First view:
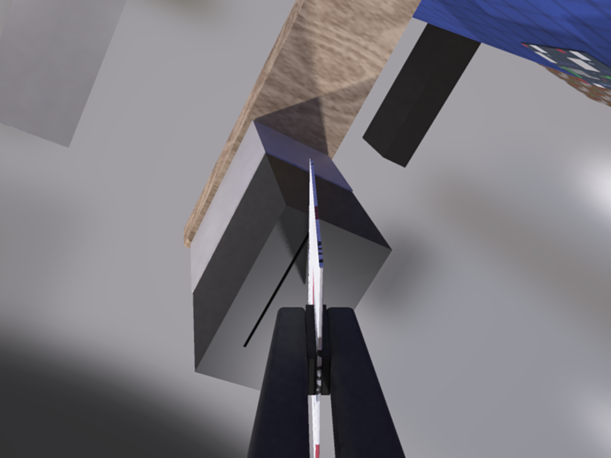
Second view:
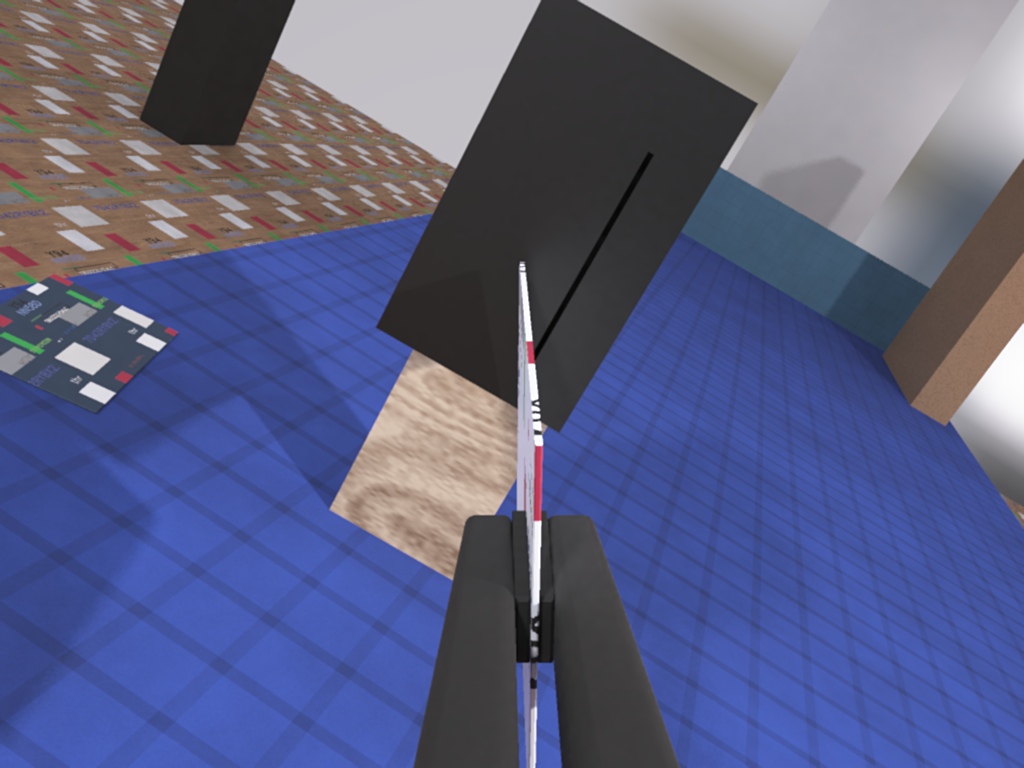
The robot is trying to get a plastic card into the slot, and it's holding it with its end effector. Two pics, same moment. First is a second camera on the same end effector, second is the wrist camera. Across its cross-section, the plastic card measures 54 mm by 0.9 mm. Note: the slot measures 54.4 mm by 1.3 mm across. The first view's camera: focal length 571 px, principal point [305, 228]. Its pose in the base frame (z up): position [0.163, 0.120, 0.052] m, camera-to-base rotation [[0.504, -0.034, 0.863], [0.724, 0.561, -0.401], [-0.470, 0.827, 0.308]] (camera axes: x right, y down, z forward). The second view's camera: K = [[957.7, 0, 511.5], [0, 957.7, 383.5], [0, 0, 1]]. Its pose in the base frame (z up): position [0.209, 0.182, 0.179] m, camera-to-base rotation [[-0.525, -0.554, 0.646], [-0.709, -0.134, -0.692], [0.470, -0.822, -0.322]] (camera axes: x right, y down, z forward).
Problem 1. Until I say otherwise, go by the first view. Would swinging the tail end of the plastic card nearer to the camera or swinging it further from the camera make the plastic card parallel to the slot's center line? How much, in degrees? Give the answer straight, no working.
Further, 8°
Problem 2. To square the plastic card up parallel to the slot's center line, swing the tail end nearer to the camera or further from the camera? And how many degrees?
Further, 8°
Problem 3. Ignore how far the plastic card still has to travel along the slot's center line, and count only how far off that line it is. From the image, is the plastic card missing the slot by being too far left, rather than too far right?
No
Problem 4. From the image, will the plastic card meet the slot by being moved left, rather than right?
Yes
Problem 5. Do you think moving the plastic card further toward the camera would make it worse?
Yes
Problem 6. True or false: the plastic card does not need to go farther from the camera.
False
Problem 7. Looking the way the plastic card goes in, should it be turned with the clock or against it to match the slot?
With it
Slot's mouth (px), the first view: [276, 291]
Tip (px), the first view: [310, 233]
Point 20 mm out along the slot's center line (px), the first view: [284, 322]
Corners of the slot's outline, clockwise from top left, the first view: [308, 232], [311, 233], [246, 345], [243, 344]
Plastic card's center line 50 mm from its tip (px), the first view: [314, 301]
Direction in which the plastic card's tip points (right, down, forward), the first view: [-0.01, -0.36, 0.93]
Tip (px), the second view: [520, 387]
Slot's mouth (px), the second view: [582, 273]
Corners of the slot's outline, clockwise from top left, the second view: [645, 156], [651, 159], [523, 380], [518, 377]
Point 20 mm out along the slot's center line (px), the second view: [572, 291]
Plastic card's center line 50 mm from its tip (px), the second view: [526, 501]
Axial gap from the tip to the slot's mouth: 2.4 mm
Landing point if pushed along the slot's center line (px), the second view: [522, 384]
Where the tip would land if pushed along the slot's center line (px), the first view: [309, 230]
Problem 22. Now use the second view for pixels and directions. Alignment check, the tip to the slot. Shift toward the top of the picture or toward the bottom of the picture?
Up
